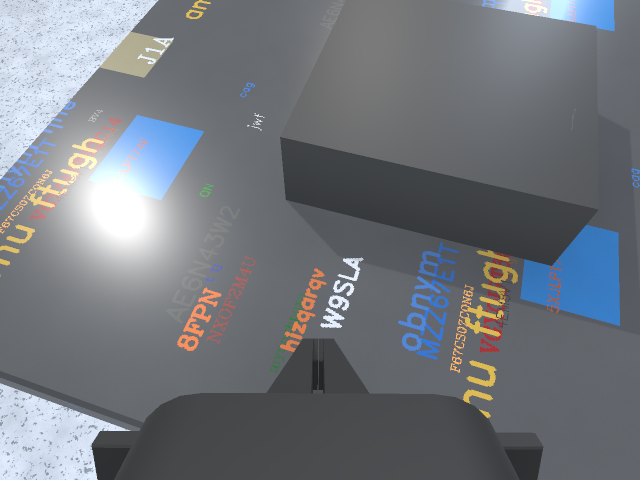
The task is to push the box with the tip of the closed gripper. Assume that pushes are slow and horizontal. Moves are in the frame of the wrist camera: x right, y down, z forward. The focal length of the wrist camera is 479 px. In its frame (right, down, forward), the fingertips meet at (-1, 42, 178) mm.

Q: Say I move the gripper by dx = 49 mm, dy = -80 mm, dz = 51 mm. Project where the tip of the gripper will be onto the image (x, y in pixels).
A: (420, 160)

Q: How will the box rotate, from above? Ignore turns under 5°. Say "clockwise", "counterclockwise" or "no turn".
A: no turn

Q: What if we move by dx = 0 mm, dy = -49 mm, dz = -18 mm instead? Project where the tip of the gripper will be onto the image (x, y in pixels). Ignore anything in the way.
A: (318, 218)

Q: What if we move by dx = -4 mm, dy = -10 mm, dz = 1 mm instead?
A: (306, 325)
